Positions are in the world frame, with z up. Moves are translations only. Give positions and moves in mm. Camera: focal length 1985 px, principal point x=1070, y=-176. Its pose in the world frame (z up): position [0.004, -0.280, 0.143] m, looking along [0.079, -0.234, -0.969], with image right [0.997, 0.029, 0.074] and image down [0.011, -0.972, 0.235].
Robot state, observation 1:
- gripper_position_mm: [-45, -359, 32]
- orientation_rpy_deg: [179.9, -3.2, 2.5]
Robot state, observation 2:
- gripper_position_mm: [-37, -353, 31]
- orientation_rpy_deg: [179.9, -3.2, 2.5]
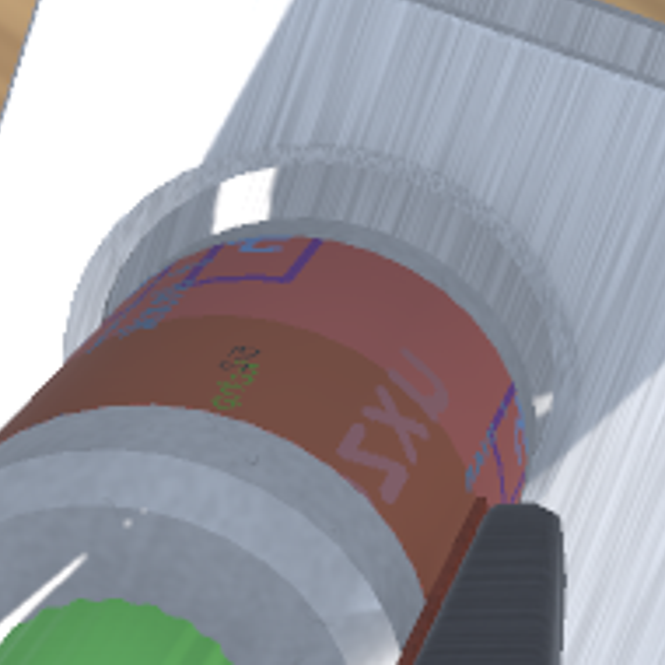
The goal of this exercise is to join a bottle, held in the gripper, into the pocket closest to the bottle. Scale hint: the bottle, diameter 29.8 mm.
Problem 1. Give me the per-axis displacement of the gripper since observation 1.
[8, 6, -1]
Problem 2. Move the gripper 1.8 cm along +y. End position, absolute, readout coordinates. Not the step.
[-37, -335, 31]
